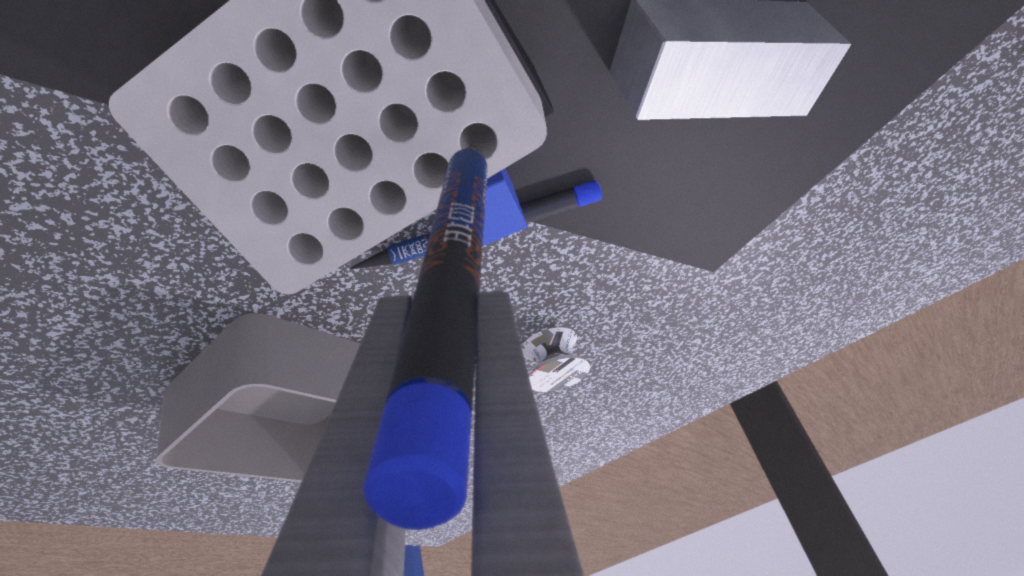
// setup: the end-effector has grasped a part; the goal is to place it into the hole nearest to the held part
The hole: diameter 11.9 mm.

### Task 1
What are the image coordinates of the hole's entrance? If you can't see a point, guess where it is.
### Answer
(478, 142)

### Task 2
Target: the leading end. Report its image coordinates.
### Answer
(471, 146)

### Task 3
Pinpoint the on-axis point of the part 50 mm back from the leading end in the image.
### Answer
(462, 205)

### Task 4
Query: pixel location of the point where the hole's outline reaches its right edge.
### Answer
(496, 146)

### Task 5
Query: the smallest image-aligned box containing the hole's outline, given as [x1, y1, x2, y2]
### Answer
[459, 123, 497, 160]

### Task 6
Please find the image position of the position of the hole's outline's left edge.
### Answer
(459, 138)

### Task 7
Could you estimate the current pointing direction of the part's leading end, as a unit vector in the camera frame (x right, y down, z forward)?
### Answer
[-0.02, -0.48, 0.88]

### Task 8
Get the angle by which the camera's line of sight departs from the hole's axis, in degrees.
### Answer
16°

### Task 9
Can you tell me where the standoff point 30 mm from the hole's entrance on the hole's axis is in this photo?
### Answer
(472, 173)

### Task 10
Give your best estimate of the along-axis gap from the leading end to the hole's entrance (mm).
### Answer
7.6 mm

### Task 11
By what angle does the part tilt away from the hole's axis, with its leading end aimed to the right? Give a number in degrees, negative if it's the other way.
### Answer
-1

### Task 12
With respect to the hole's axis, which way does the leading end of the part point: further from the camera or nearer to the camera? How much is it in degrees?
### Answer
further, 2°

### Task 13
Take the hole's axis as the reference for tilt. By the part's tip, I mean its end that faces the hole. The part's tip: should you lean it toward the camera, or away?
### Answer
toward

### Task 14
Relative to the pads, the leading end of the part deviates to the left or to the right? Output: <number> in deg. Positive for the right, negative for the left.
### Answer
0

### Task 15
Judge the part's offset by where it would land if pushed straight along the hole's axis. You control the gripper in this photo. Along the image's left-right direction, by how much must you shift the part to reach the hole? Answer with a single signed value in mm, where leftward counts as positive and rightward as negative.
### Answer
-1.8 mm

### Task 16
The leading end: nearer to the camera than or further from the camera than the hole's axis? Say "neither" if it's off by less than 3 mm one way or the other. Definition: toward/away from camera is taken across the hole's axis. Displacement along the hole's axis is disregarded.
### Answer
neither

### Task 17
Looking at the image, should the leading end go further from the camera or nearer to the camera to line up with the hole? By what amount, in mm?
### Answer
further, 0.5 mm
